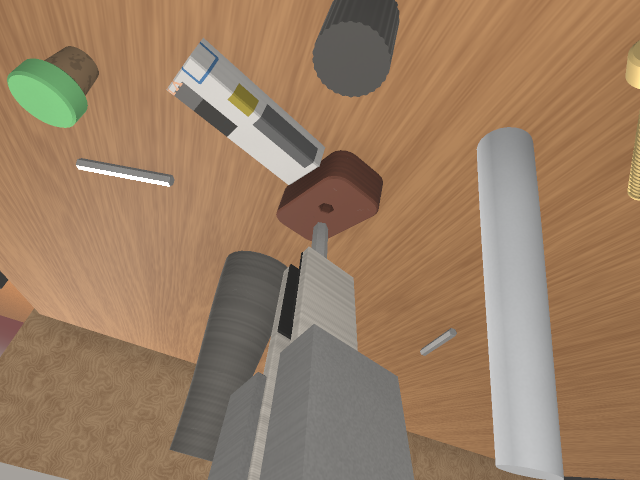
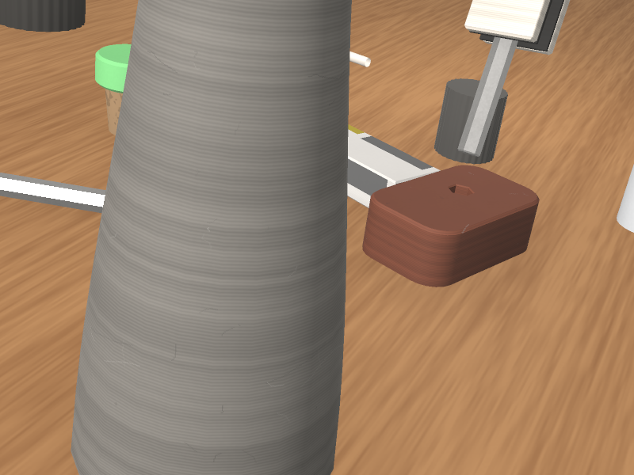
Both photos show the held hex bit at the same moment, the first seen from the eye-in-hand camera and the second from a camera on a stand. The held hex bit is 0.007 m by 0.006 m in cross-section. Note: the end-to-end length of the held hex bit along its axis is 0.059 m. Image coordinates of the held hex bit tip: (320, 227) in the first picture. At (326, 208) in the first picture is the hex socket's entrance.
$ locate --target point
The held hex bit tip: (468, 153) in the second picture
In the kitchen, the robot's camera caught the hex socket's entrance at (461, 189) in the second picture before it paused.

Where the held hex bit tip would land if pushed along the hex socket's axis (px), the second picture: (460, 189)
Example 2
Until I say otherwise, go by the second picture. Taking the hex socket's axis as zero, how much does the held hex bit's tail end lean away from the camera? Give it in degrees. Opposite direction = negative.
25
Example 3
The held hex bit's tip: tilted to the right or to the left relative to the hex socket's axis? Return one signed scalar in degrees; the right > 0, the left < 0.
-6
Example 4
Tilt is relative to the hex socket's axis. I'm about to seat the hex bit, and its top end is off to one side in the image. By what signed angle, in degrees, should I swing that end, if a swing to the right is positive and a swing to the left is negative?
-6°
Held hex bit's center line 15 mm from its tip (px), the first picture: (319, 245)
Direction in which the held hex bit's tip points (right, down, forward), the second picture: [-0.31, 0.95, 0.05]
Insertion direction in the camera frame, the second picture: [-0.13, 0.88, 0.45]
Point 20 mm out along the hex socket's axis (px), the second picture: (474, 128)
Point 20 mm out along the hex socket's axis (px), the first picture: (317, 242)
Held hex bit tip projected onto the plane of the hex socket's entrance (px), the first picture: (326, 208)
